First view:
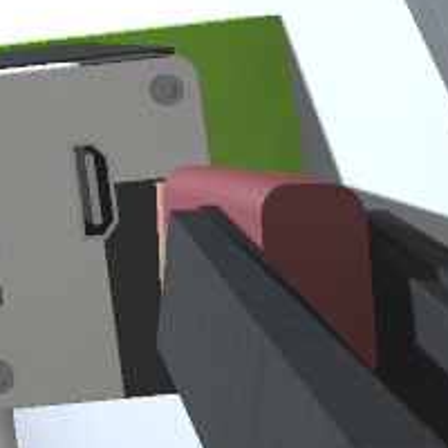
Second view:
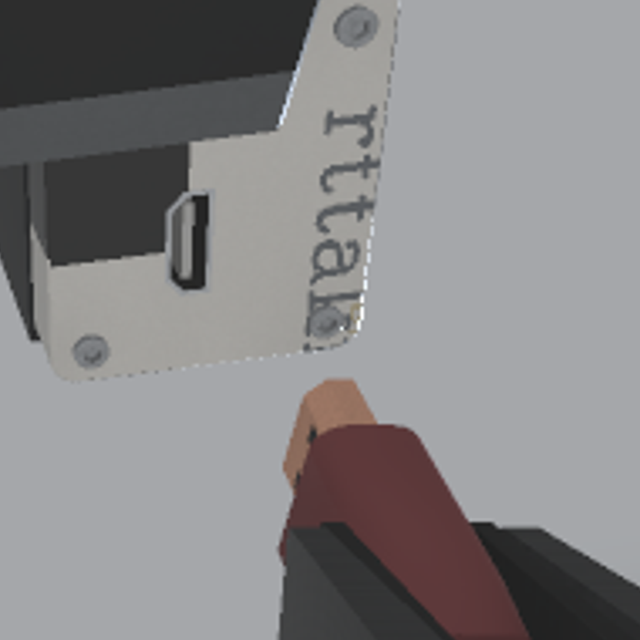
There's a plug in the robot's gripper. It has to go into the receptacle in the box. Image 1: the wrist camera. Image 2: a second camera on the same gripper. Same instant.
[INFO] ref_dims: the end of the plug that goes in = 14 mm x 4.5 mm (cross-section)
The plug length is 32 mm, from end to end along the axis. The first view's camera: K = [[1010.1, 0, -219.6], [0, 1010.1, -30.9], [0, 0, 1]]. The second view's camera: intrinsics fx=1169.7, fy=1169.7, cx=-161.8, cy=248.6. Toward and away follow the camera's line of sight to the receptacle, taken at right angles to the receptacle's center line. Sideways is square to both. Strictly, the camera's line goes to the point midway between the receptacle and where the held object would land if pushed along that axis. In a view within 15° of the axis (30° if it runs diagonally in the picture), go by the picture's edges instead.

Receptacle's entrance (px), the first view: (94, 190)
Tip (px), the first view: (176, 241)
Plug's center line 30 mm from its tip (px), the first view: (306, 281)
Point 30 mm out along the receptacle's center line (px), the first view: (152, 226)
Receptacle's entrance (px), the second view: (189, 244)
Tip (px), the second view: (313, 430)
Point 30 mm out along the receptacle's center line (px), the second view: (277, 375)
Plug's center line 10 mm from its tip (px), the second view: (348, 502)
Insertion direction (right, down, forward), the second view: [-0.06, -0.48, 0.87]
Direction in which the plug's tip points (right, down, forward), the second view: [0.01, -0.55, 0.83]
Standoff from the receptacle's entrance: 39.6 mm
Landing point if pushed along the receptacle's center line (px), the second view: (189, 244)
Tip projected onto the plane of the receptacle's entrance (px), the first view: (94, 189)
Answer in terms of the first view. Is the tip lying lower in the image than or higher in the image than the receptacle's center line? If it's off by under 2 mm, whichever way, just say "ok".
ok
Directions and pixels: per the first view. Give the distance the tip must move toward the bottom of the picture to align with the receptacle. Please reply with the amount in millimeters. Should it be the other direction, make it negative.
0.1
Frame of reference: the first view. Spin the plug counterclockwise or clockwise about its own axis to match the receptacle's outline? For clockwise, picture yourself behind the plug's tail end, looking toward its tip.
Counterclockwise
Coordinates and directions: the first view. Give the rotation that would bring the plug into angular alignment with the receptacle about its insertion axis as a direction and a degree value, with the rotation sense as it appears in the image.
anticlockwise 7 deg
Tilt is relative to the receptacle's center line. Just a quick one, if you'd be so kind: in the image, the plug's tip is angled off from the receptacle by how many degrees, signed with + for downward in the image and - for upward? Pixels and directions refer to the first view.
+5°
